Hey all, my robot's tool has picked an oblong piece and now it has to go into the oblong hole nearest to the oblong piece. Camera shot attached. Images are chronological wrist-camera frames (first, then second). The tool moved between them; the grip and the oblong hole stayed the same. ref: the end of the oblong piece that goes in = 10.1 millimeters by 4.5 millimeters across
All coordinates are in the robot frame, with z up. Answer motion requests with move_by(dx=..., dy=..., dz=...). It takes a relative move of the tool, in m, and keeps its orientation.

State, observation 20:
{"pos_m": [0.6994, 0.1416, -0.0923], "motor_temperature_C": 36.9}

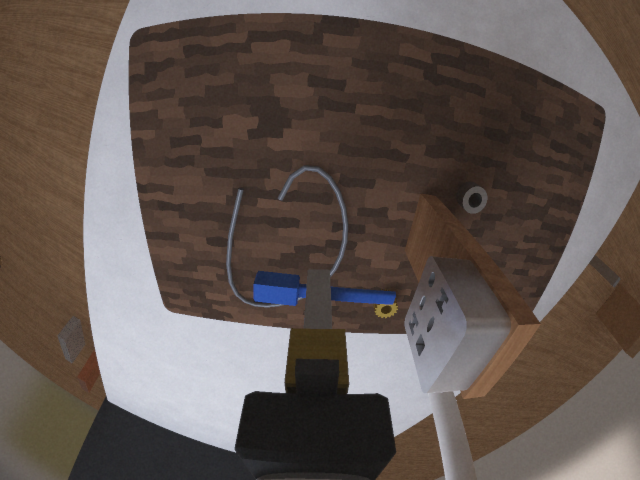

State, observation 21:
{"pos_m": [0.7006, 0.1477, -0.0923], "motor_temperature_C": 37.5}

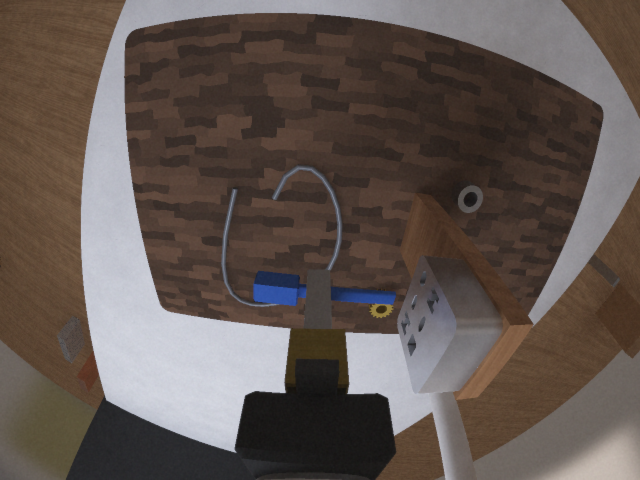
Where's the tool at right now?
[0.7006, 0.1477, -0.0923]
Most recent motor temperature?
37.5 C
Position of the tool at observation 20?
[0.6994, 0.1416, -0.0923]
